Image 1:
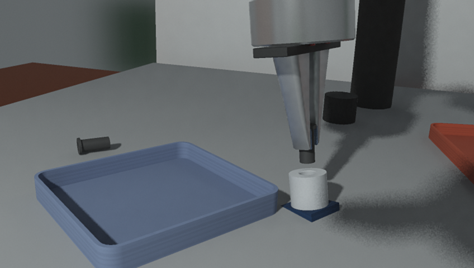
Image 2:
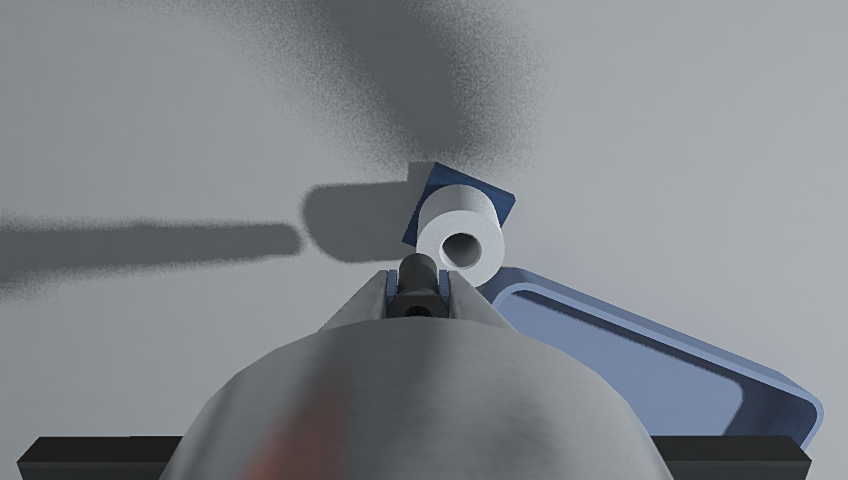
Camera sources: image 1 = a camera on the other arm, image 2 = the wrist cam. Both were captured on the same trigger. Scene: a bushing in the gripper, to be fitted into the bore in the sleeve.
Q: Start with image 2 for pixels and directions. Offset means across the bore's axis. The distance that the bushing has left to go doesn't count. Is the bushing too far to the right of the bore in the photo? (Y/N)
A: N
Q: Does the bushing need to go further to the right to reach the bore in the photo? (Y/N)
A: Y
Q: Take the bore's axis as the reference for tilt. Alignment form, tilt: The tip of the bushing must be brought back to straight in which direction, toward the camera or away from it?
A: The tip must be brought back 2° toward the camera.
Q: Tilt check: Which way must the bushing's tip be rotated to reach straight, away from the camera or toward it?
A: The tip must be rotated 2° toward the camera.
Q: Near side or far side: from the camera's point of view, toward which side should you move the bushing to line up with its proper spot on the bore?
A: Near side
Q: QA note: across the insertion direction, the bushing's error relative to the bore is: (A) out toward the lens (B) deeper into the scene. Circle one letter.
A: B
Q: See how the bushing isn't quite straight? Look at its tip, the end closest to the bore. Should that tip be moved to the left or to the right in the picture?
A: Right
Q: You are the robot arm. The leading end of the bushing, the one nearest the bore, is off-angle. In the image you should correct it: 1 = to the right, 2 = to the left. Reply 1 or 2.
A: 1
